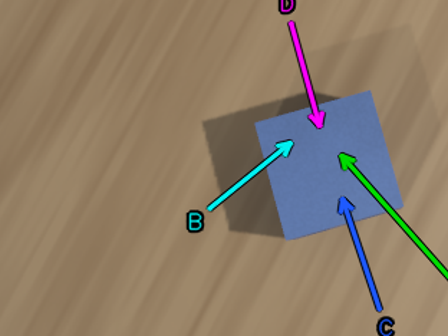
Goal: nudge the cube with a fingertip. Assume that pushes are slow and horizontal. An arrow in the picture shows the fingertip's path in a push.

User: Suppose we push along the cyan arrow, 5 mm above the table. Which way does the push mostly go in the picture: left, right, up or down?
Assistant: right

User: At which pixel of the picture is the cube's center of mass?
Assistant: [331, 168]

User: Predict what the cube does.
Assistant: It slides, and turns clockwise by about 25° (seen from above).
